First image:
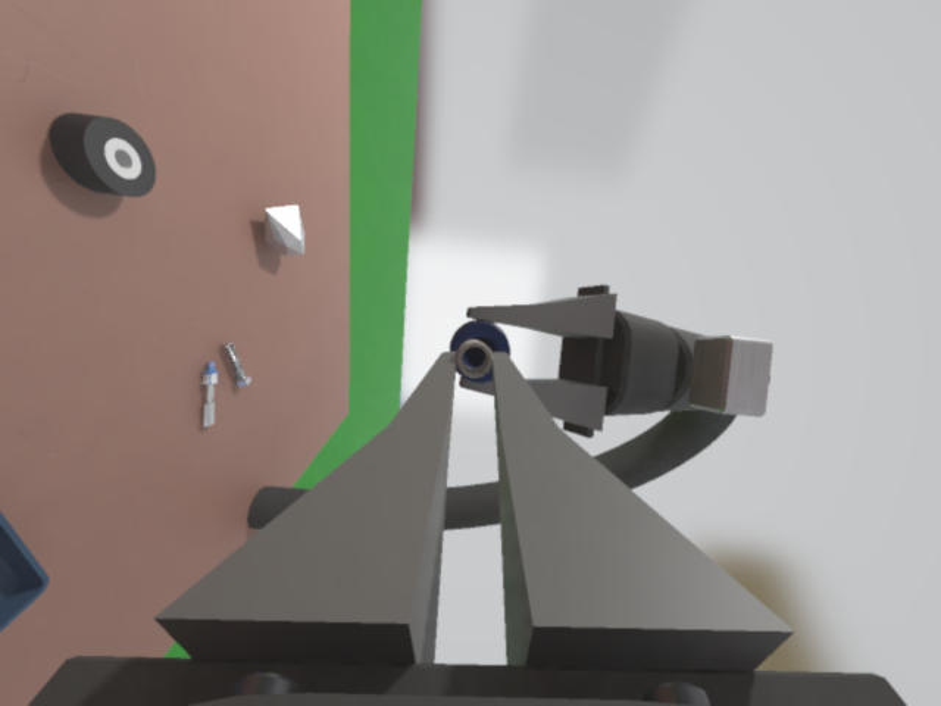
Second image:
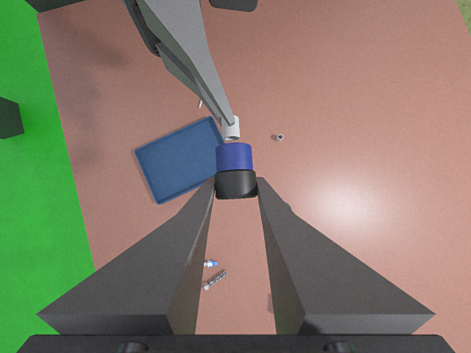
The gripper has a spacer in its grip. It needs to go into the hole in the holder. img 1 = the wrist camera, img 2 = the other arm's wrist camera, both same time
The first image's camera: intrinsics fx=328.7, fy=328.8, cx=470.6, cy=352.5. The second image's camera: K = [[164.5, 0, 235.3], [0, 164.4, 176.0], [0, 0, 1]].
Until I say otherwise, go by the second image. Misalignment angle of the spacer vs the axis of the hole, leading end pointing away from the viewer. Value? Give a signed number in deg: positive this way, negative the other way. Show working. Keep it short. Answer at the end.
Leading end at (231, 138)
10 mm back along its center line: (230, 124)
If it were straight, that would be at (230, 124)
The difference has a component of 0.3 px toward the viewer
At about 0.6 px/mm, that's 0.3 / 0.6 = 0.5 mm
Its rear end leans asin(0.5 / 10) = 3° that way, so its leading end points away from the viewer
Final answer: 3
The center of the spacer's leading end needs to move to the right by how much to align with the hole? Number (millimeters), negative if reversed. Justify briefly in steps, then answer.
Leading end at (231, 138), hole at (233, 147)
Gap along the axis ≈ 7.2 mm
Pushed straight in, it lands at (232, 149)
Its miss has a component of 1.5 px to the left
Scale that way ≈ 1.48 px/mm
Offset = 1.5 / 1.48 = 1.0 mm
Final answer: 1.0
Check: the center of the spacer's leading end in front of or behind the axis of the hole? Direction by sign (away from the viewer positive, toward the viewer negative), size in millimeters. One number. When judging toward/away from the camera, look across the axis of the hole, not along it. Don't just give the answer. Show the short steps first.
Leading end at (231, 138), hole at (233, 147)
Gap along the axis ≈ 7.2 mm
Pushed straight in, it lands at (232, 149)
Its miss has a component of 1.0 px away from the viewer
Scale that way ≈ 0.4 px/mm
Offset = 1.0 / 0.4 = 2.5 mm
Final answer: 2.5
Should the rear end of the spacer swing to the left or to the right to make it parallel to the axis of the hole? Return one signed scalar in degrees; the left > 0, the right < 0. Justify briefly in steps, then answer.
Leading end at (231, 138)
10 mm back along its center line: (230, 124)
If it were straight, that would be at (230, 124)
The difference has a component of 0.0 px to the left
At about 1.44 px/mm, that's 0.0 / 1.44 = 0.0 mm
Its rear end leans asin(0.0 / 10) = 0° that way
Final answer: 0
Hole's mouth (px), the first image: (480, 352)
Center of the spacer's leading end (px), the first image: (473, 356)
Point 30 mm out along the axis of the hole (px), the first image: (481, 360)
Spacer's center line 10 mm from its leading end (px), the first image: (474, 358)
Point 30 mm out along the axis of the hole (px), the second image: (230, 105)
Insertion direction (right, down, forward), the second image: [0.06, 0.99, -0.10]
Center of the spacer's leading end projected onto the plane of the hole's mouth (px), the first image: (473, 354)
